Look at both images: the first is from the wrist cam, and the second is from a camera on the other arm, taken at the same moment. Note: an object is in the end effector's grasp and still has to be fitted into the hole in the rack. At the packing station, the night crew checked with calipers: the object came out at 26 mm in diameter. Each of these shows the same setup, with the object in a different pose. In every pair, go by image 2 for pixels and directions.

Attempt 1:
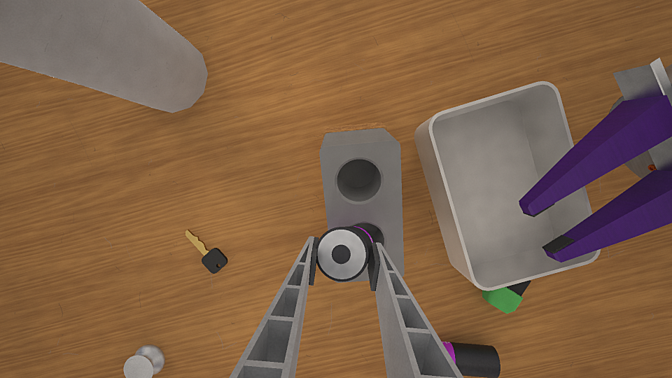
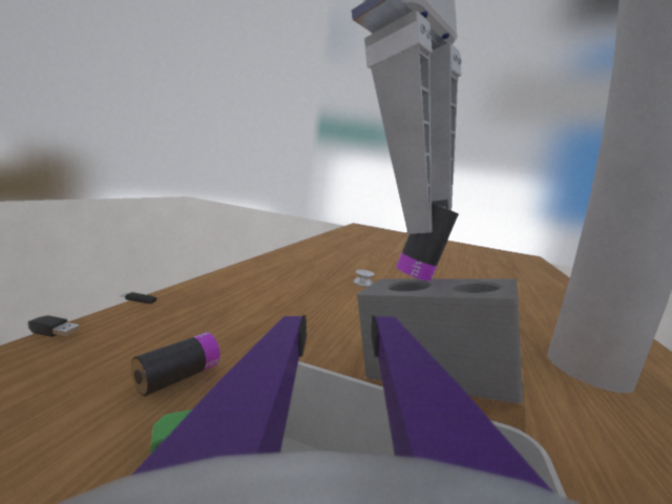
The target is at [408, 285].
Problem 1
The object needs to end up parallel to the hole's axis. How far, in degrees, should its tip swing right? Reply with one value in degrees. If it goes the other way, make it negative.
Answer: 26
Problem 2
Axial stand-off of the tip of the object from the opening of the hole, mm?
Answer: 7 mm

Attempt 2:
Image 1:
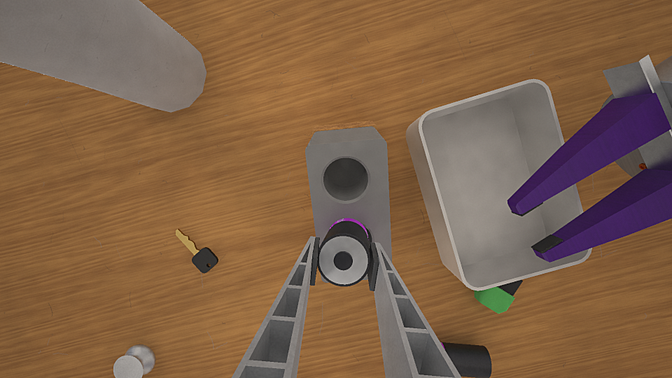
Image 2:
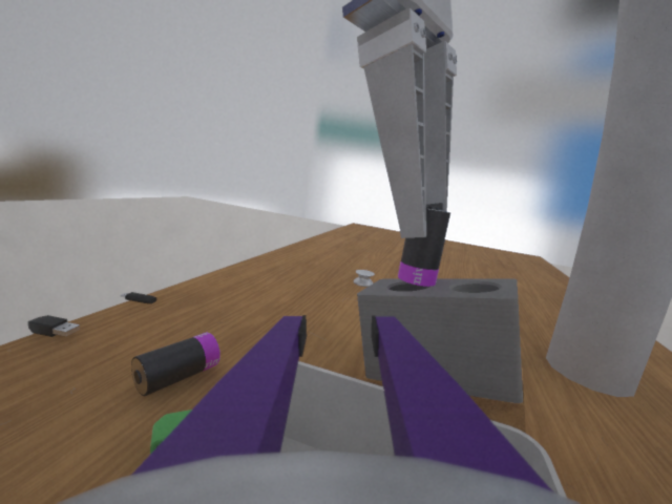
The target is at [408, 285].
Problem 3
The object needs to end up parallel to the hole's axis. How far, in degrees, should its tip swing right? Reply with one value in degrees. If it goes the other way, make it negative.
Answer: 16
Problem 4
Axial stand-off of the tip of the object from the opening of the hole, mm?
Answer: 3 mm

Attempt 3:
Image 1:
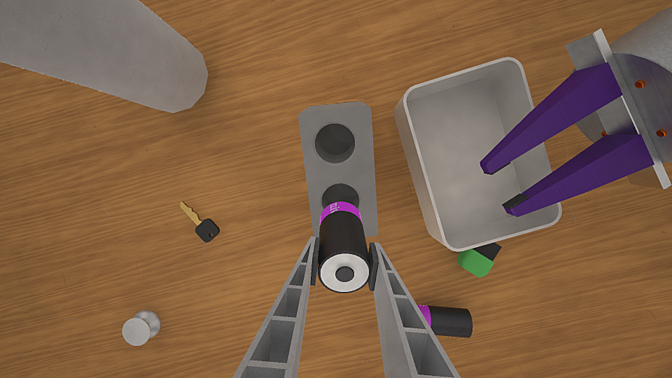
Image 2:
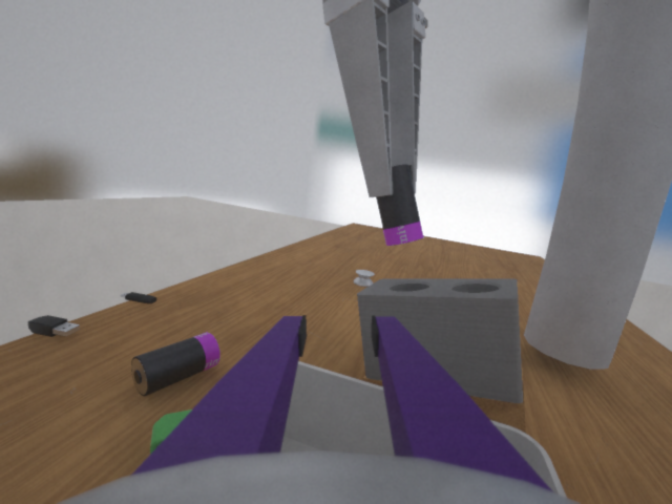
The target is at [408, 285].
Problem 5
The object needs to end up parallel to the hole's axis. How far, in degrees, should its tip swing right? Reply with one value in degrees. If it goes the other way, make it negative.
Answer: -7
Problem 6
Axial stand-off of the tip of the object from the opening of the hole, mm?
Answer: 31 mm

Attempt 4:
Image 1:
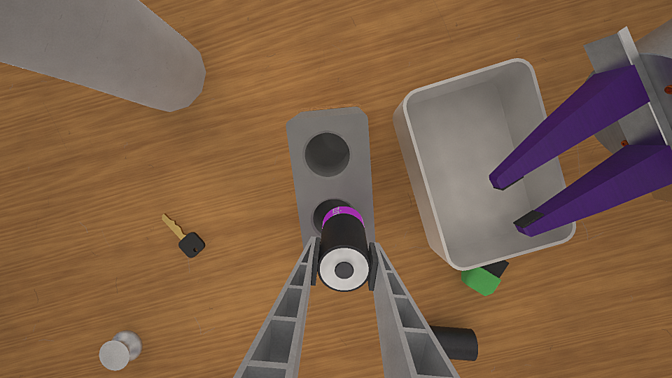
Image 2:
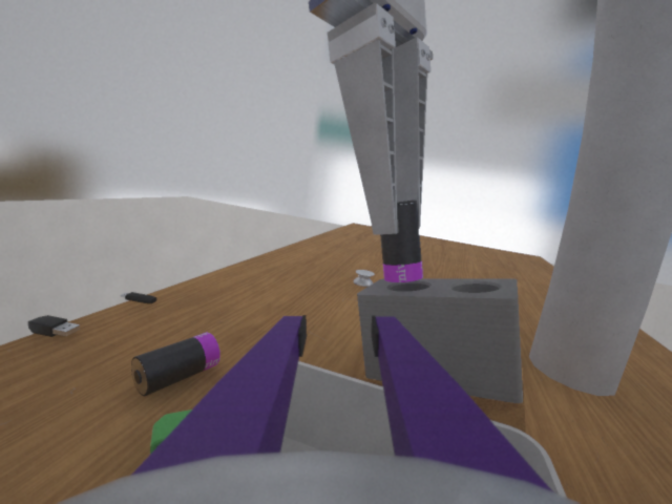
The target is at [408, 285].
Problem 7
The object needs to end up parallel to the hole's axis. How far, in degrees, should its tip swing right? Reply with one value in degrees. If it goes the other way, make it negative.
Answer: 0
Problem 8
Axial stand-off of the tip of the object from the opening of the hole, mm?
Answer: 6 mm

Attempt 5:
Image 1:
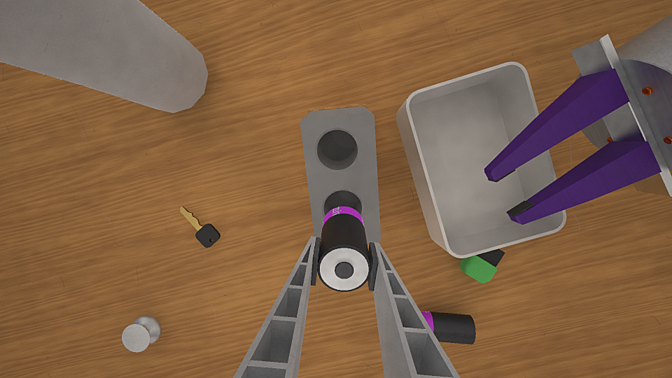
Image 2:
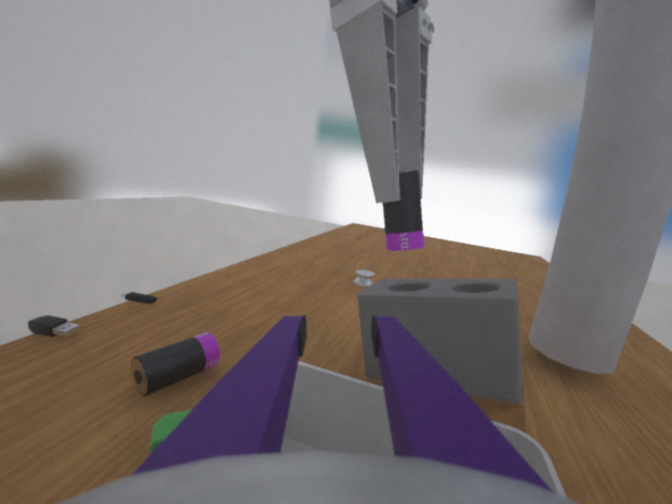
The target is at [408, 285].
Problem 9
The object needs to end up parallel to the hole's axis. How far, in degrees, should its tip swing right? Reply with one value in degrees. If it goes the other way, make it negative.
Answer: 0
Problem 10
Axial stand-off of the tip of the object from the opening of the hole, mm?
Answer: 27 mm

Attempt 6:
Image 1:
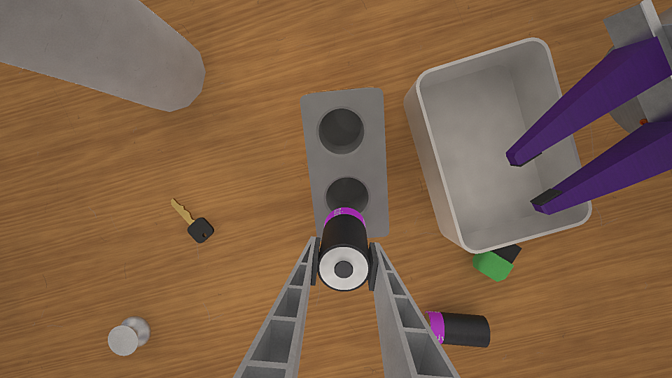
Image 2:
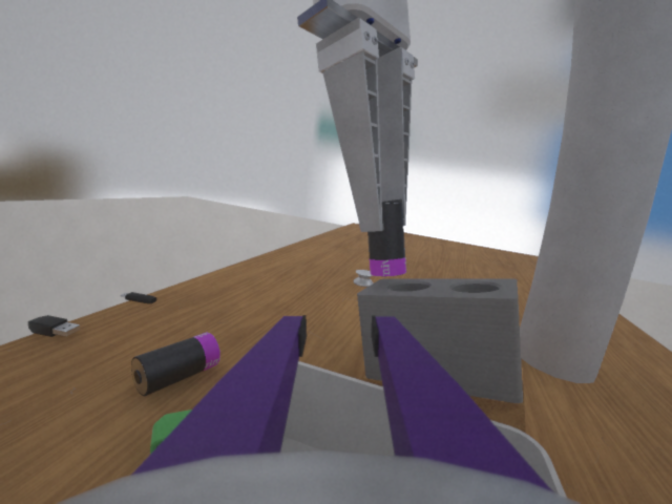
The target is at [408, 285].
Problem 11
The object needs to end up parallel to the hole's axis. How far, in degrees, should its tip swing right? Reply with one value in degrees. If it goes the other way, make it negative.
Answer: 2
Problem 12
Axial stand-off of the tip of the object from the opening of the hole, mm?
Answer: 8 mm
